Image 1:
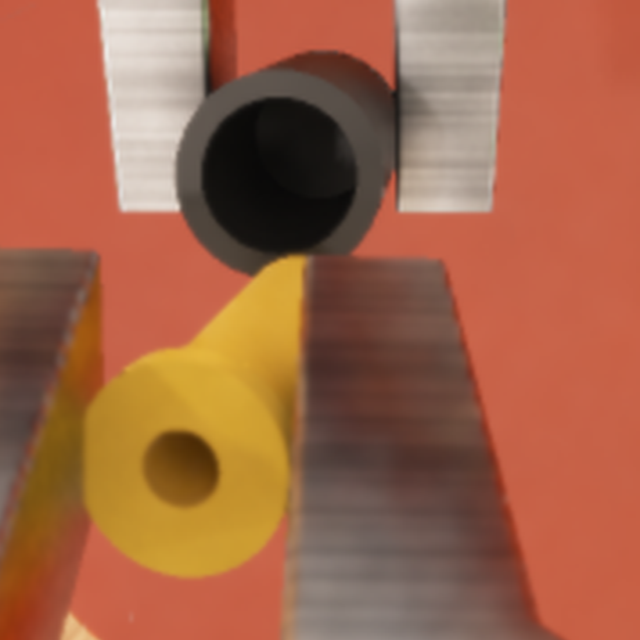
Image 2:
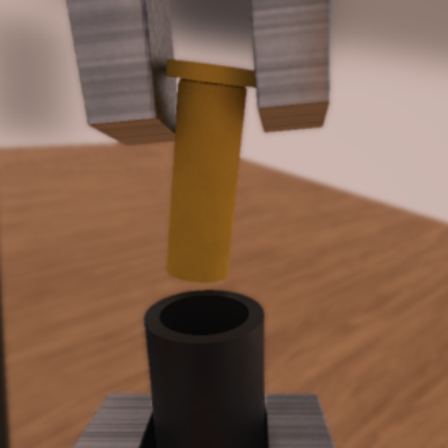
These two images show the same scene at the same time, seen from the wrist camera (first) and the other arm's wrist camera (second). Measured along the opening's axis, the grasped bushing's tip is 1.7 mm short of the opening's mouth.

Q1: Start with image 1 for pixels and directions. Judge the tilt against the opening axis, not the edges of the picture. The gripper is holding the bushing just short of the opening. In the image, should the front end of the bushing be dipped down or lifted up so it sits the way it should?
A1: down

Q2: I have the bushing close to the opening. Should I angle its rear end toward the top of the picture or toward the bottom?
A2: Top

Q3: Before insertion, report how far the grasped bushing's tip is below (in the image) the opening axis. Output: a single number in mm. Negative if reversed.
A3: +10

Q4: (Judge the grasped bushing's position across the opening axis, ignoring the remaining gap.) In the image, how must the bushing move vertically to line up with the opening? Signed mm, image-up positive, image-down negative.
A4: +10 mm

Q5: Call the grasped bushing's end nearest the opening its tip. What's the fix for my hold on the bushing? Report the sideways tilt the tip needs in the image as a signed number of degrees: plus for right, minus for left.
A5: -7.1°

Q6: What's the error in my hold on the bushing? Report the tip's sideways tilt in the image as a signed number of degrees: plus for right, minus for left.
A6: 7.1°
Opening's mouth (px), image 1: (278, 175)
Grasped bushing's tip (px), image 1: (302, 316)
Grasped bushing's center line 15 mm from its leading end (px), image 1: (245, 388)
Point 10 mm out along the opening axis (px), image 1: (259, 195)
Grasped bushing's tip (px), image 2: (196, 272)
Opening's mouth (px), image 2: (204, 313)
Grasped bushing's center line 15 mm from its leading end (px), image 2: (206, 166)
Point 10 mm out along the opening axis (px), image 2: (200, 239)
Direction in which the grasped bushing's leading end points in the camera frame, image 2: [-0.12, 0.92, 0.36]
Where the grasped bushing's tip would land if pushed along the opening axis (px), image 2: (197, 283)
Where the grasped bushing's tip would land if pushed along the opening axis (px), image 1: (305, 311)
